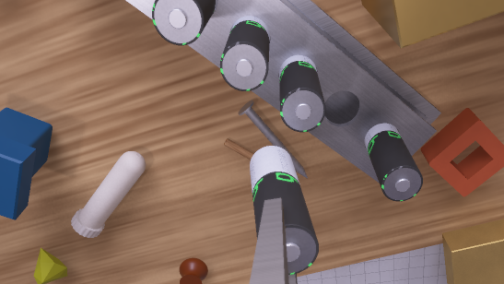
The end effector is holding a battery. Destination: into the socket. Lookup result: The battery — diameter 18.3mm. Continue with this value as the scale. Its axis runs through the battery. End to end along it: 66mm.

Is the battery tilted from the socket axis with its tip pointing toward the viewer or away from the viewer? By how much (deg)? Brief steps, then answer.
Tip at (271, 166)
50 mm back along its center line: (283, 225)
If it were straight, that would be at (270, 236)
The difference has a component of 7.4 px toward the viewer
At about 2.48 px/mm, that's 7.4 / 2.48 = 3.0 mm
Its tail end leans asin(3.0 / 50) = 3° that way, so its tip points away from the viewer
=> 3° away

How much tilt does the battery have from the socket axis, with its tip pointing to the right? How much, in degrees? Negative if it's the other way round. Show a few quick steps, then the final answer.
Tip at (271, 166)
50 mm back along its center line: (283, 225)
If it were straight, that would be at (270, 236)
The difference has a component of 15.5 px to the right
At about 3.01 px/mm, that's 15.5 / 3.01 = 5.1 mm
Its tail end leans asin(5.1 / 50) = 6° that way, so its tip points to the left
=> -6

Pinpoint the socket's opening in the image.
(342, 109)

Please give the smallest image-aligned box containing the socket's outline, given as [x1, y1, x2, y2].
[323, 90, 360, 126]

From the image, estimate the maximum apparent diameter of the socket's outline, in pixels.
38

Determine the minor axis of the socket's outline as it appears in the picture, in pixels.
35

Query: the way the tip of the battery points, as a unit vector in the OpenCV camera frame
[-0.10, -0.53, 0.84]

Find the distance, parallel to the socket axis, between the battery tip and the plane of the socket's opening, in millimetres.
50.7 mm

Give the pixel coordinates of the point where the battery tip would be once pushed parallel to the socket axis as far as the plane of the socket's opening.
(272, 120)
